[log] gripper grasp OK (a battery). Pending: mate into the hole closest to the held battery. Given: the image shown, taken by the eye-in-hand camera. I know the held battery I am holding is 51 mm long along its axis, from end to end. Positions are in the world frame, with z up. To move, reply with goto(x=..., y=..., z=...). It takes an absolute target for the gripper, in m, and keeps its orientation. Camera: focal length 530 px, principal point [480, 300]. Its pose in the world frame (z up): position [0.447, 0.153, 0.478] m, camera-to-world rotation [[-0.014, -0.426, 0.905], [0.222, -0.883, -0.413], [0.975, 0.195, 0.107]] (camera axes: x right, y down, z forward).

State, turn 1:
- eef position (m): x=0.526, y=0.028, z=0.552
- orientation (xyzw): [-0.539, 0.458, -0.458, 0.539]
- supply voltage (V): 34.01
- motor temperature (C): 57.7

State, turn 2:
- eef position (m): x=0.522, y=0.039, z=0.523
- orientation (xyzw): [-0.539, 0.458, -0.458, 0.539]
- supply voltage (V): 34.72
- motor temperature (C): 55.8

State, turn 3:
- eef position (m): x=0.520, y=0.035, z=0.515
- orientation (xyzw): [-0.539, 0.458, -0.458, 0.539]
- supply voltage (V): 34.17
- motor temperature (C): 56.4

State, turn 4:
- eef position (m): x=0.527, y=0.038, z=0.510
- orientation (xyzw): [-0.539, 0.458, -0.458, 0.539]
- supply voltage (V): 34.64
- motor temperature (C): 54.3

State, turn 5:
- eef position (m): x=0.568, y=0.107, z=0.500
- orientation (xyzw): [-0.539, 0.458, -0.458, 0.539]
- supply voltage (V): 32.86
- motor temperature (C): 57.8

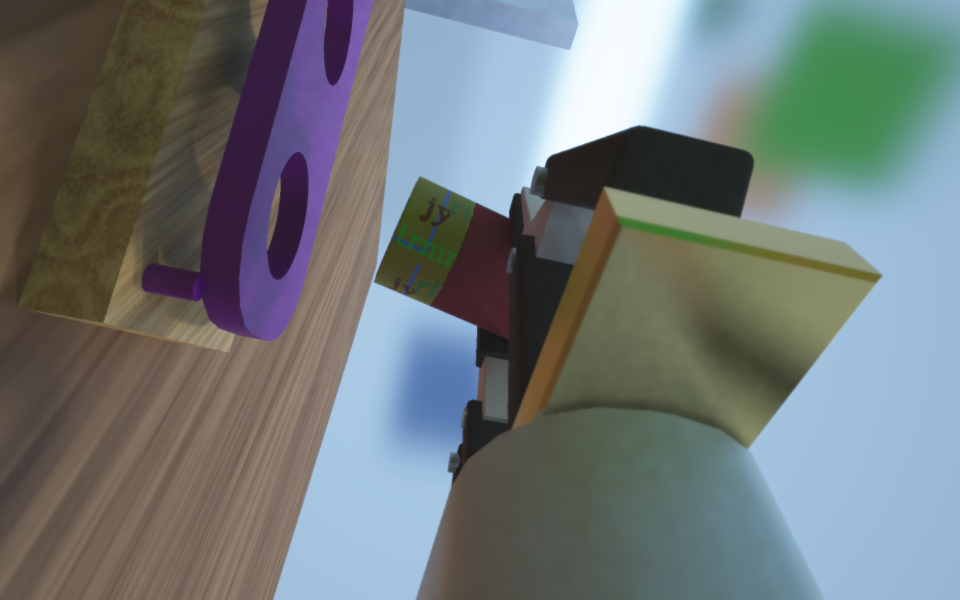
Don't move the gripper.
goto(x=0.568, y=0.107, z=0.500)

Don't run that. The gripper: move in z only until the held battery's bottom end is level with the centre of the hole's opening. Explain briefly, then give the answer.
Now at x=0.568, y=0.107, z=0.500
Move by x=0.000, y=0.000, z=-0.022
x: 0.568 + 0.000 = 0.568
y: 0.107 + 0.000 = 0.107
z: 0.500 - 0.022 = 0.478
=> goto(x=0.568, y=0.107, z=0.478)

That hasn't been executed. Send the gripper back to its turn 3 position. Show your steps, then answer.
Now at x=0.568, y=0.107, z=0.500
Move by x=-0.048, y=-0.072, z=0.015
x: 0.568 - 0.048 = 0.520
y: 0.107 - 0.072 = 0.035
z: 0.500 + 0.015 = 0.515
=> goto(x=0.520, y=0.035, z=0.515)
